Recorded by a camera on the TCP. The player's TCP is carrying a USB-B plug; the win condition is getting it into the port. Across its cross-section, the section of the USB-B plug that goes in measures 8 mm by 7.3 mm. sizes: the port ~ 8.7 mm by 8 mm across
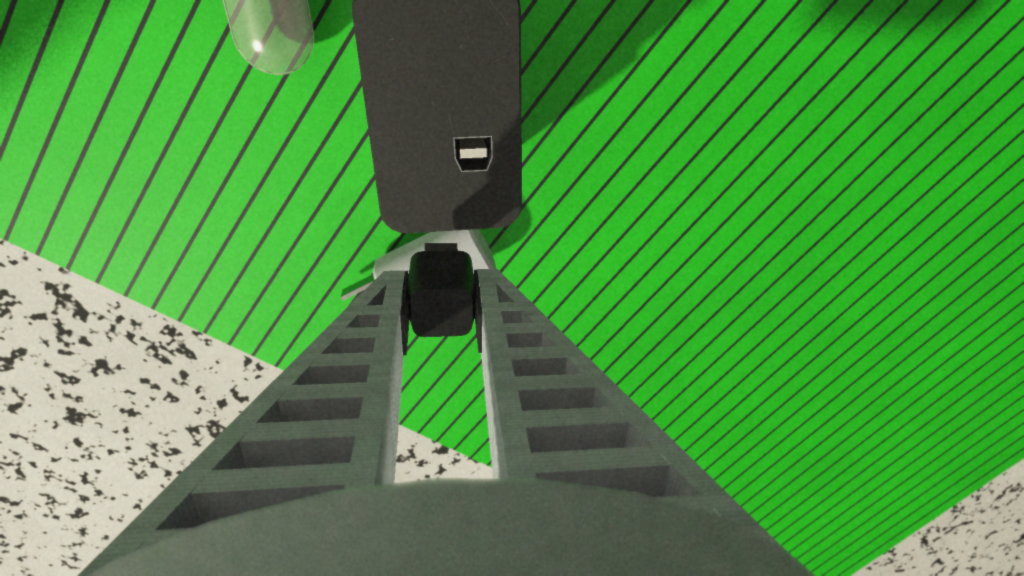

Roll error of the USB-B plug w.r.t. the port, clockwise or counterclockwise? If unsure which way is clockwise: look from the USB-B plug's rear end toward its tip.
Clockwise

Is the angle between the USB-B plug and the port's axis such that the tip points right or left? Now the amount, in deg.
0°

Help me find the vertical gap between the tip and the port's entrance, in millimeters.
7.4

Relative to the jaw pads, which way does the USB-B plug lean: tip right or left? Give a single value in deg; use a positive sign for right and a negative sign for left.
0

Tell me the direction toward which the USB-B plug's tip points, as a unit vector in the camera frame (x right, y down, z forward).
[-0.12, -0.41, 0.90]

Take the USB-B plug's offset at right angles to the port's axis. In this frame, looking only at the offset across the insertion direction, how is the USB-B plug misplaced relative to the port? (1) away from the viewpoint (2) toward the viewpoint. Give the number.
1

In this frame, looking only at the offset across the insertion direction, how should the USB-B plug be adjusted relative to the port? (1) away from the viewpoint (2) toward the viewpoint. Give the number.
2

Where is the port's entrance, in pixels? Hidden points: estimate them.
(473, 154)

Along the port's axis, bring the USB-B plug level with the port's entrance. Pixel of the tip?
(441, 243)

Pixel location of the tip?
(441, 256)

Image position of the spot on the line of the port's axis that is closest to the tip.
(475, 163)

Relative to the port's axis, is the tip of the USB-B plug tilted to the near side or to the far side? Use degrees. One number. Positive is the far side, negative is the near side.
5

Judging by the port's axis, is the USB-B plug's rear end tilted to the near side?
Yes

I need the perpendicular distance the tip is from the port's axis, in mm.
25.3
